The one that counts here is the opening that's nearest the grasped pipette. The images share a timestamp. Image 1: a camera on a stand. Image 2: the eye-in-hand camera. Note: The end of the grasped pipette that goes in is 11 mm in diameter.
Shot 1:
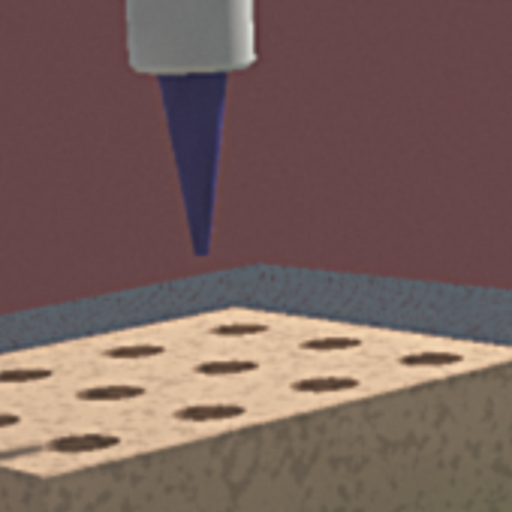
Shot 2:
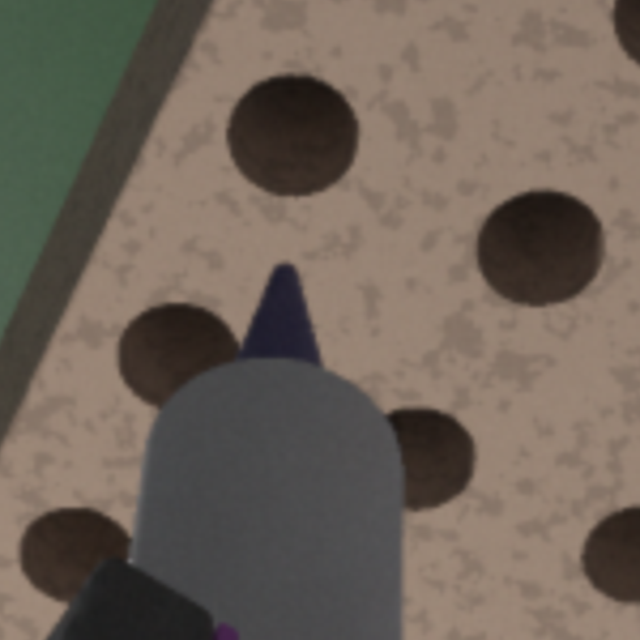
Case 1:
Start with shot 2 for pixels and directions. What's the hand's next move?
It's lined up and straight, so push it straight in.
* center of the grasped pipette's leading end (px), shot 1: (201, 255)
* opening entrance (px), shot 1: (208, 412)
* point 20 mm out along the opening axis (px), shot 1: (202, 286)
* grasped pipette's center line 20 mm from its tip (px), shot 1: (195, 126)
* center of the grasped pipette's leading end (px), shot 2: (284, 274)
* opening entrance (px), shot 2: (293, 136)
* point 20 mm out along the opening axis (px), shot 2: (287, 243)
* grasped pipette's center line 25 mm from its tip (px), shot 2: (274, 437)
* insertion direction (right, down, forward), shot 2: [0.03, -0.64, 0.77]
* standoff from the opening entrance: 24.8 mm
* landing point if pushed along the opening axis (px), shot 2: (292, 139)
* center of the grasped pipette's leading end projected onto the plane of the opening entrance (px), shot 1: (209, 412)
